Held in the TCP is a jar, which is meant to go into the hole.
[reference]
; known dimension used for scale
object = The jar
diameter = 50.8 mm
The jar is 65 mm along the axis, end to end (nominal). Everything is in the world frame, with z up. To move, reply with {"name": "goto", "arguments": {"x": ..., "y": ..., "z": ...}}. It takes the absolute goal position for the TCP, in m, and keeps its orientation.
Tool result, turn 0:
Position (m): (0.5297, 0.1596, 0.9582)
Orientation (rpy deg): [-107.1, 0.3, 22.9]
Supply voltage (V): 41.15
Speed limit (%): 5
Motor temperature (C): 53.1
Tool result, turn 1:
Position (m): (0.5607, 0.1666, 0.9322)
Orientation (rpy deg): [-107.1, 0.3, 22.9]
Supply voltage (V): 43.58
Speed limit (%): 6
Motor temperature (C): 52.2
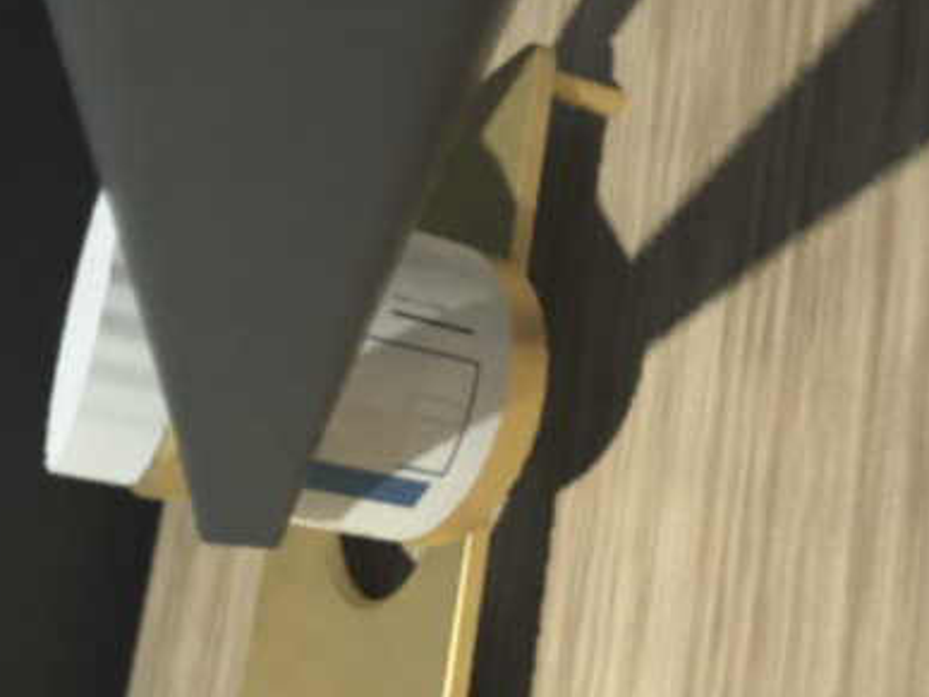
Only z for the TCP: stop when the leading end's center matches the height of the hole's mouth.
{"name": "goto", "arguments": {"x": 0.5607, "y": 0.1666, "z": 0.9293}}

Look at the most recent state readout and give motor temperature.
52.2 C

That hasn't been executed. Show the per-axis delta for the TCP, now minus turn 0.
(0.0310, 0.0070, -0.0260)

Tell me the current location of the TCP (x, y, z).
(0.5607, 0.1666, 0.9322)
